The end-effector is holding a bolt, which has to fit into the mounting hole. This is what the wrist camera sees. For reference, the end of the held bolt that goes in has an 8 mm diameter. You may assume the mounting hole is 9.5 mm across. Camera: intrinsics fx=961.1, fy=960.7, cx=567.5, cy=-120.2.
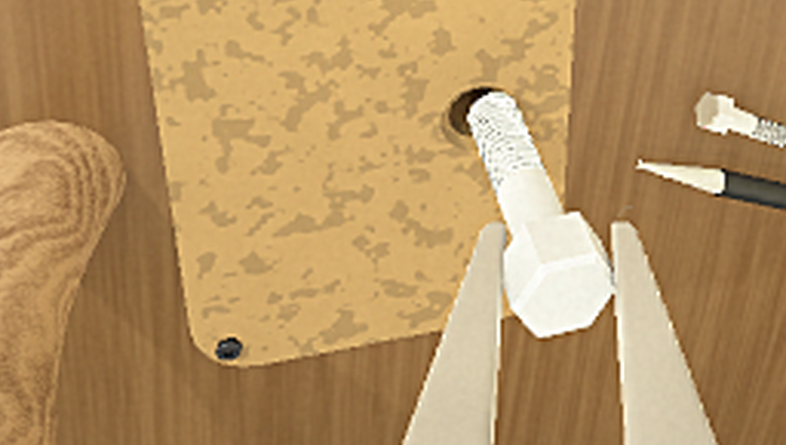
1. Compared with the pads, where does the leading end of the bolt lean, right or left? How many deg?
Left, 18 degrees
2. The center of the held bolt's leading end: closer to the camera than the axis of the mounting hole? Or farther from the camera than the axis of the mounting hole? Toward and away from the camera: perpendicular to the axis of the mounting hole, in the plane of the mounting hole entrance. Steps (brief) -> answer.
Leading end at x=492, y=112, mounting hole at x=479, y=118
Gap along the axis ≈ 3.0 mm
Pushed straight in, it lands at x=488, y=100
Its miss has a component of 13.8 px closer to the camera
Scale that way ≈ 4.95 px/mm
Offset = 13.8 / 4.95 = 2.8 mm
Final answer: Closer
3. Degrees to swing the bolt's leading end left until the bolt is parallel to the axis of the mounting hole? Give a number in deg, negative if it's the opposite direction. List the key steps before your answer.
Leading end at x=492, y=112
30 mm back along its center line: x=550, y=254
If it were straight, that would be at x=539, y=253
The difference has a component of 10.2 px right
At about 7.77 px/mm, that's 10.2 / 7.77 = 1.3 mm
Its back end leans asin(1.3 / 30) = 2° that way, so its leading end points left
Final answer: -2
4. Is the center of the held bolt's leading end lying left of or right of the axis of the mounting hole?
Right
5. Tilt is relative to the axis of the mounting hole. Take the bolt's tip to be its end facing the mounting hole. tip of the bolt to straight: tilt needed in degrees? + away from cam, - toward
+2°
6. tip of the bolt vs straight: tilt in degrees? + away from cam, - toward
-2°
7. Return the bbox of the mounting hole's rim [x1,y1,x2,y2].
[450, 94, 508, 142]
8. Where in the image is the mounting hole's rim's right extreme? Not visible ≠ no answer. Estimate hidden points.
x=507, y=108
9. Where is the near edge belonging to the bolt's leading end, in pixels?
x=486, y=94
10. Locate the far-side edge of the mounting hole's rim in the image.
x=486, y=140
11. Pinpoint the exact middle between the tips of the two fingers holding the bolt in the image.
x=558, y=232
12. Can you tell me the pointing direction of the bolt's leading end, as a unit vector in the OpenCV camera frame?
[-0.32, -0.41, 0.85]
